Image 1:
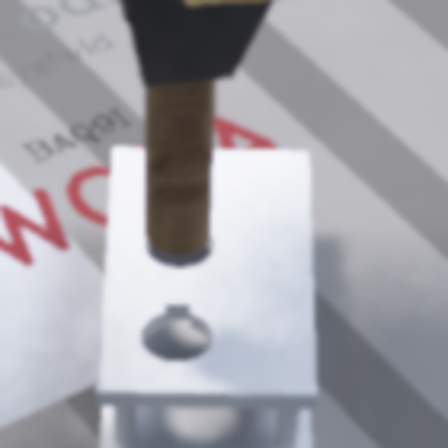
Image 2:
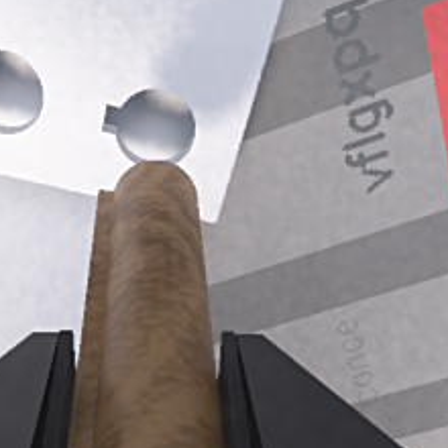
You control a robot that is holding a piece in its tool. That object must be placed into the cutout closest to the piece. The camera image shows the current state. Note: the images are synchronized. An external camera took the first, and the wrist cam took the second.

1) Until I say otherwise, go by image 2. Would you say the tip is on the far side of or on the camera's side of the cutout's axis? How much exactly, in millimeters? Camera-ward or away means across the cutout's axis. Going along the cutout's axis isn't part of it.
0 mm
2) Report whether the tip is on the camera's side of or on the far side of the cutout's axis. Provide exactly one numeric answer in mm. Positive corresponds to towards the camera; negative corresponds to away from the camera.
0
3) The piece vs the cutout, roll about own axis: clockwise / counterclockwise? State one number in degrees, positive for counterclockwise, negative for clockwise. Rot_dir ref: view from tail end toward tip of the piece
+12.2
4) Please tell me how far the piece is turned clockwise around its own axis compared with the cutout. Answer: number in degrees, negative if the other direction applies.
-12.2
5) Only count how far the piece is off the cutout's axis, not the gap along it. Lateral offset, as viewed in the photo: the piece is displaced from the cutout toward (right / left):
Right
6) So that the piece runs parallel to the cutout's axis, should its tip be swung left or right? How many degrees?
right, 2.3 deg
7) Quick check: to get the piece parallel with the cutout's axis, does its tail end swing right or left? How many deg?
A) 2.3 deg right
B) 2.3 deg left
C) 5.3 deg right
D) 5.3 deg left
B
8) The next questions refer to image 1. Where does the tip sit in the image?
(177, 232)
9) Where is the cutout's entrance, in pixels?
(176, 336)
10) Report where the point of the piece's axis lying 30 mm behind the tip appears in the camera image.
(179, 126)
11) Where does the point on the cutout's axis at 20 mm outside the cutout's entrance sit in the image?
(177, 270)
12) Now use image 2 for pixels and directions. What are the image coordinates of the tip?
(155, 200)
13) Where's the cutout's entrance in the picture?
(155, 130)
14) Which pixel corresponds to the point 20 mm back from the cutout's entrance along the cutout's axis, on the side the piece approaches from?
(151, 170)
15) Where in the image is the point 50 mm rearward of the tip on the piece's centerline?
(157, 382)
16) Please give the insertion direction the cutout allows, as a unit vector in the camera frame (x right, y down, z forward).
[0.03, -0.63, 0.78]
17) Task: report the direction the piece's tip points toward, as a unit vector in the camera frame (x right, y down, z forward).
[-0.01, -0.63, 0.78]
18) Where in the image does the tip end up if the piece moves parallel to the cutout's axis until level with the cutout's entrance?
(161, 131)
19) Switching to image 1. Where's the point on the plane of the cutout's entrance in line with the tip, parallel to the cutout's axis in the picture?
(176, 340)
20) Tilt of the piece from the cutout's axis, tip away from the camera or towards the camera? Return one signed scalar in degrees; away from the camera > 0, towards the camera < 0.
+2.2
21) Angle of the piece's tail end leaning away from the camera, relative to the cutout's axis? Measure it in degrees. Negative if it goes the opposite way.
-2.2
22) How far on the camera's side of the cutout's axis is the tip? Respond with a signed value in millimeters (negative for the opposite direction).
+1
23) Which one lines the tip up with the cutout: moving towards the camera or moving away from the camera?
away
